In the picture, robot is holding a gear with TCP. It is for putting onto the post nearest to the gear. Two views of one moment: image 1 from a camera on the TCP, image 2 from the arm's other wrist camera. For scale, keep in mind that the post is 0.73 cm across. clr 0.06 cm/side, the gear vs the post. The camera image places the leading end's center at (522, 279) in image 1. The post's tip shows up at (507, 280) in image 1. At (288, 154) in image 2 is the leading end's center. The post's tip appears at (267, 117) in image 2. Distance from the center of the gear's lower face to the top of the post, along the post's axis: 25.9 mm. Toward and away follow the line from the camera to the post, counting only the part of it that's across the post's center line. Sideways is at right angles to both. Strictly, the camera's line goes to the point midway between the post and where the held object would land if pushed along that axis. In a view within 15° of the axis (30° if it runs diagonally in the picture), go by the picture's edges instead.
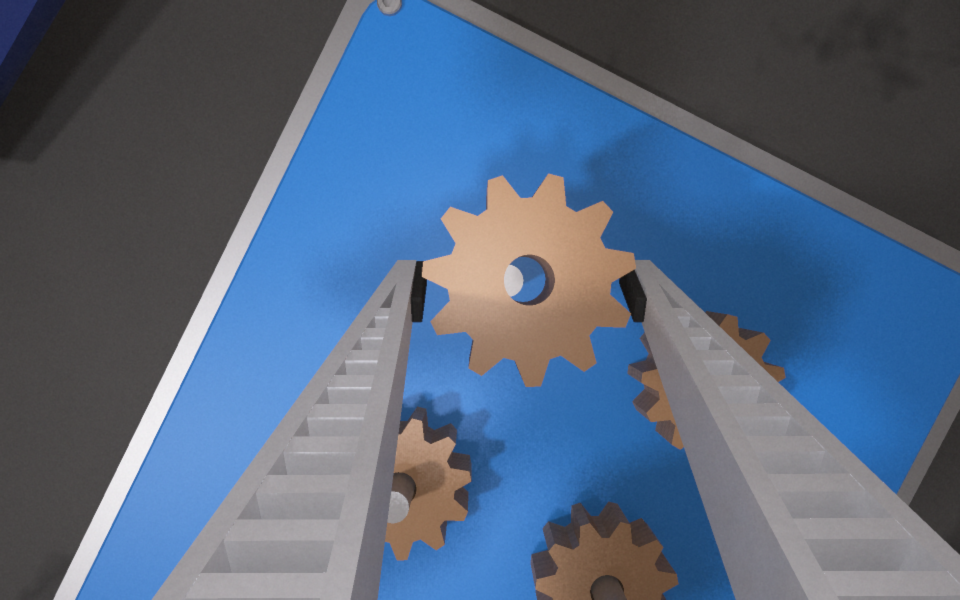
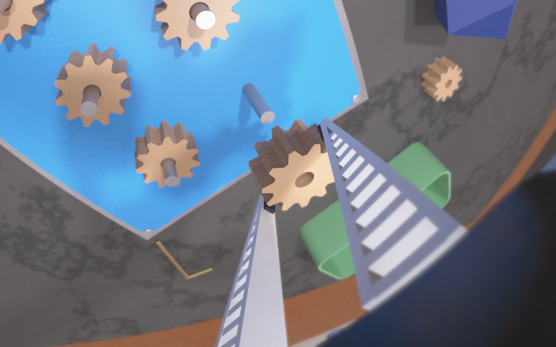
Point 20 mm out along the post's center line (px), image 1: (511, 281)
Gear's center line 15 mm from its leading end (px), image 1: (529, 280)
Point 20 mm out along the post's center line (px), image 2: (284, 142)
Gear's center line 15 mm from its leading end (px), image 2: (303, 178)
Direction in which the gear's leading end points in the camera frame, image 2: [-0.38, -0.67, 0.64]
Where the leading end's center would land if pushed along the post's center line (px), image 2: (266, 120)
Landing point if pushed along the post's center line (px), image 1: (515, 278)
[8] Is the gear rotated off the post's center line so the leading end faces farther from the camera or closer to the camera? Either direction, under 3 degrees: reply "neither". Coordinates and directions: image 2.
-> neither
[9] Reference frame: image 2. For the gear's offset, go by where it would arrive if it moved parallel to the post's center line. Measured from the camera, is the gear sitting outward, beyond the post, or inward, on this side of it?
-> Outward
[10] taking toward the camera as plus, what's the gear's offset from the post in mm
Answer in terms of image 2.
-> -1.2 mm
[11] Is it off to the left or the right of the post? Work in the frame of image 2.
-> left
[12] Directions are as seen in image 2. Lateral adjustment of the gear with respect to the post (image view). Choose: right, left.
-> Right
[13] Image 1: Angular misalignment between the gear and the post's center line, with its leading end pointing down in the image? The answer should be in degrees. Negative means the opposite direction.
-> 0.0
